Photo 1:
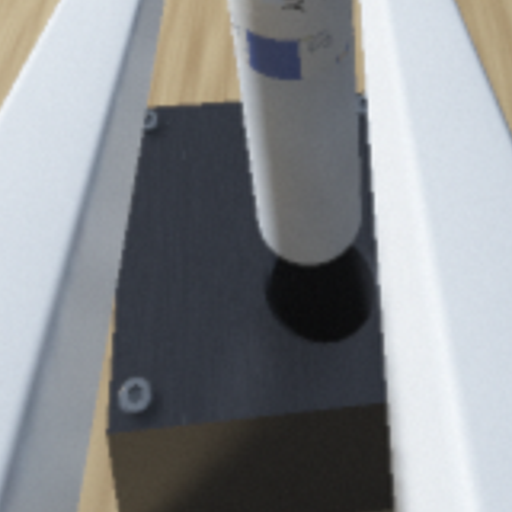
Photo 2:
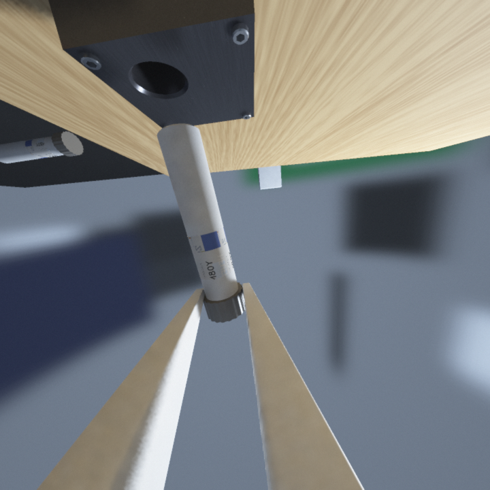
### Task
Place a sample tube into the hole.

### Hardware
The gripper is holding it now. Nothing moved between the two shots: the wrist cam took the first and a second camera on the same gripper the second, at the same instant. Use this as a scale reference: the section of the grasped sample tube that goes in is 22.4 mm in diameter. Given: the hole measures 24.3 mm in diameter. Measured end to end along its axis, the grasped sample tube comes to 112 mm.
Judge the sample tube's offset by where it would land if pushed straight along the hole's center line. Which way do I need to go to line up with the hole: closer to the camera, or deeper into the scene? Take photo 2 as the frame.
Closer to the camera.
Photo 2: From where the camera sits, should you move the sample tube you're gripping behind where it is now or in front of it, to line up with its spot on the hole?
In front
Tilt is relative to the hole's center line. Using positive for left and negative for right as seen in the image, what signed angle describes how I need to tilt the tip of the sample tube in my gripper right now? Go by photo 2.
-6°
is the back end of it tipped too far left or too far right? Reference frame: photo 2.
right
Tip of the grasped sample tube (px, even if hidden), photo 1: (310, 215)
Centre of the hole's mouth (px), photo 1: (323, 282)
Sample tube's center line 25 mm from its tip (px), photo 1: (303, 139)
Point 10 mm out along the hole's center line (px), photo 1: (325, 256)
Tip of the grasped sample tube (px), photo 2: (178, 132)
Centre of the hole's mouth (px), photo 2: (160, 82)
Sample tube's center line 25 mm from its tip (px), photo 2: (191, 180)
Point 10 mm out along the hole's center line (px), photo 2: (164, 106)
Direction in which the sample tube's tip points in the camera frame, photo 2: [-0.21, -0.94, -0.26]
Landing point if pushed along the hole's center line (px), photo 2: (170, 85)
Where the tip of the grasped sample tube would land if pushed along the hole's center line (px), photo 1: (305, 271)
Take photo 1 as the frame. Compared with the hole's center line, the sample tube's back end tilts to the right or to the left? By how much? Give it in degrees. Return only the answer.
Left, 6°
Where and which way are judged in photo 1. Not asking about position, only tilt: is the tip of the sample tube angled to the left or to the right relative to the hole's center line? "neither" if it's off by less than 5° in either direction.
Right
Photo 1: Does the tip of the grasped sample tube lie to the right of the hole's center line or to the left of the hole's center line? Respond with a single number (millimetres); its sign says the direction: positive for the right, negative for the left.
-4
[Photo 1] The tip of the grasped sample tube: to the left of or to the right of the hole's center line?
Left
